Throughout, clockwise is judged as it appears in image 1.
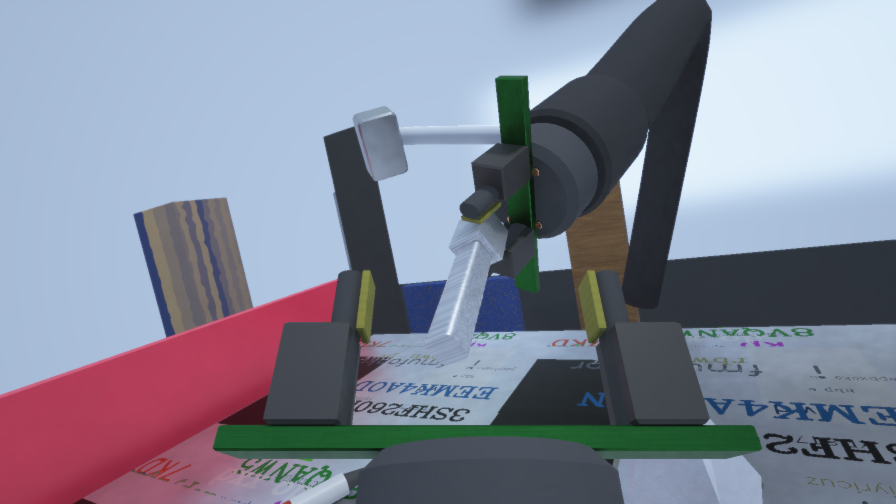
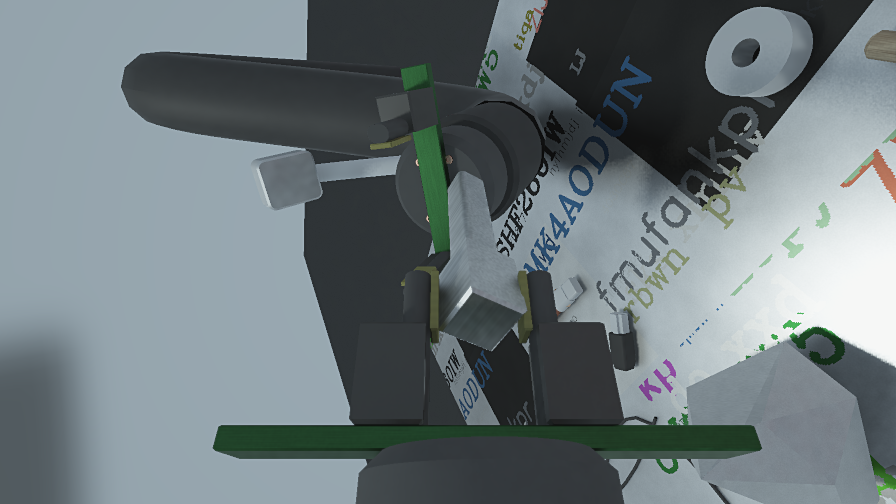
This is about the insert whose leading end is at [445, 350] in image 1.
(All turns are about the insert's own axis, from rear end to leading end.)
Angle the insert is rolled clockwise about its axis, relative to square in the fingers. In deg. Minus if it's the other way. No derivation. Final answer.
-29
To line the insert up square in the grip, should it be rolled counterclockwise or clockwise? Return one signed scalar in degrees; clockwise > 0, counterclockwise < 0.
29
